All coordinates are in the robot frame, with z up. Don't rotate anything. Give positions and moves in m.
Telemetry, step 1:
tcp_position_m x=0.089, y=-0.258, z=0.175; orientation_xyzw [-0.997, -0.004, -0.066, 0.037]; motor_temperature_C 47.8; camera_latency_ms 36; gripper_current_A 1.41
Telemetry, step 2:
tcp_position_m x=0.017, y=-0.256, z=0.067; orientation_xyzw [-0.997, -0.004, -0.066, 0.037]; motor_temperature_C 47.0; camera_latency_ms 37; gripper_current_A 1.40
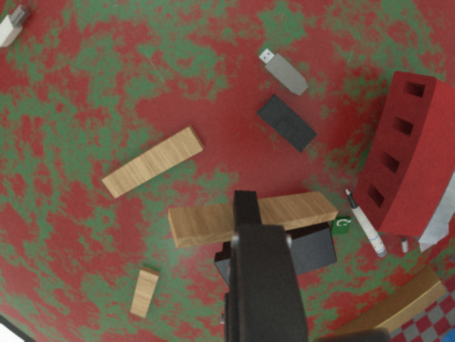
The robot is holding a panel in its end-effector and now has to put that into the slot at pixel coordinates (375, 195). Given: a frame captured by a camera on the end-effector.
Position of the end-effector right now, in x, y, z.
x=0.017, y=-0.256, z=0.067
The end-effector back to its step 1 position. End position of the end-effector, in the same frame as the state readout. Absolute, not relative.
x=0.089, y=-0.258, z=0.175
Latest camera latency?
37 ms
